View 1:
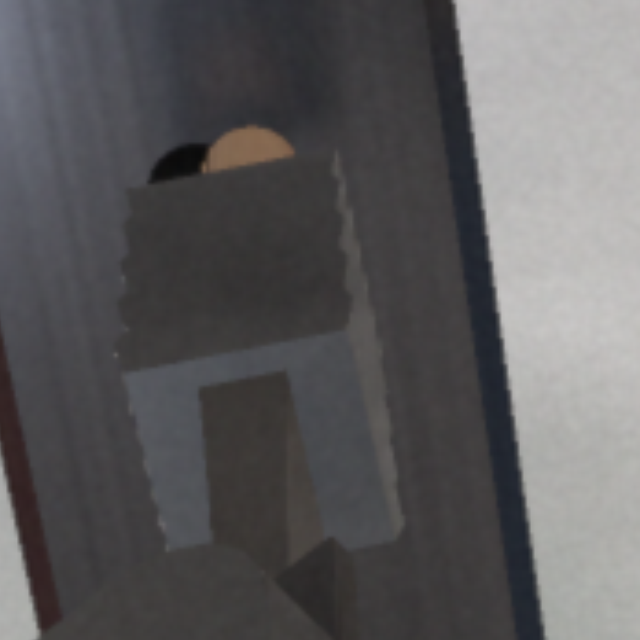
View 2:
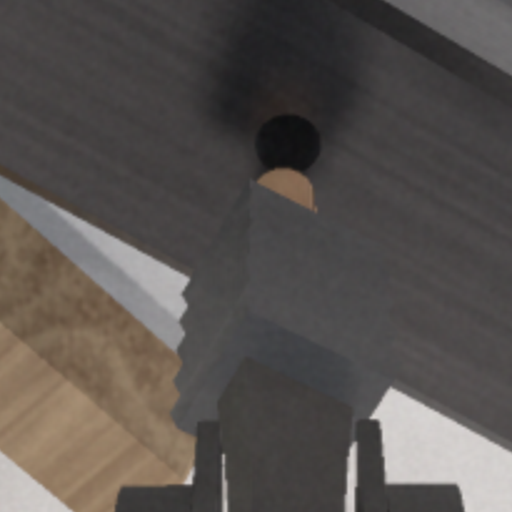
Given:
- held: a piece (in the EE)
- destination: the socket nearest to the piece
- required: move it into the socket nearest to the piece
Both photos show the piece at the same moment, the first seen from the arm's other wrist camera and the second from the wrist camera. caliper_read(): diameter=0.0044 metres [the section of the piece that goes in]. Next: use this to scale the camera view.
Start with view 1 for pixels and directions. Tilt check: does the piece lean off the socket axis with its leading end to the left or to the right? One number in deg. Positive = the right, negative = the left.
1.8

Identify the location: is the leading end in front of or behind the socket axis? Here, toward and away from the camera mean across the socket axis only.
in front

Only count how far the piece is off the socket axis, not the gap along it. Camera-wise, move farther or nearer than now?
Farther

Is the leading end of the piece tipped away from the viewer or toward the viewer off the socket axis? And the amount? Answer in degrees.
toward, 0.7°

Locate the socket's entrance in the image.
(196, 188)

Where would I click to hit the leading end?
(251, 166)

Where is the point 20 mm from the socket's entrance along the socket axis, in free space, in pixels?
(208, 382)

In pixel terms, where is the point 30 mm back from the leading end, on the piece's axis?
(262, 495)

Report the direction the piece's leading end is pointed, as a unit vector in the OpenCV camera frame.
[-0.01, -0.36, 0.93]

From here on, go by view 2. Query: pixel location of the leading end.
(282, 194)

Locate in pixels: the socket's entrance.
(288, 144)

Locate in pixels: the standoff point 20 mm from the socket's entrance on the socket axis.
(287, 290)

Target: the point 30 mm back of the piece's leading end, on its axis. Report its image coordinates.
(285, 431)

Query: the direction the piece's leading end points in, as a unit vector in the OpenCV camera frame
[-0.01, -0.37, 0.93]

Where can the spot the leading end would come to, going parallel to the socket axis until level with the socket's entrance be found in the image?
(283, 184)

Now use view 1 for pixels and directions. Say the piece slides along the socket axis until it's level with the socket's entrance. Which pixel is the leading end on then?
(249, 153)

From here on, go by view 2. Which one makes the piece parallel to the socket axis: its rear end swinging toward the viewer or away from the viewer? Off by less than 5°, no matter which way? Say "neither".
neither
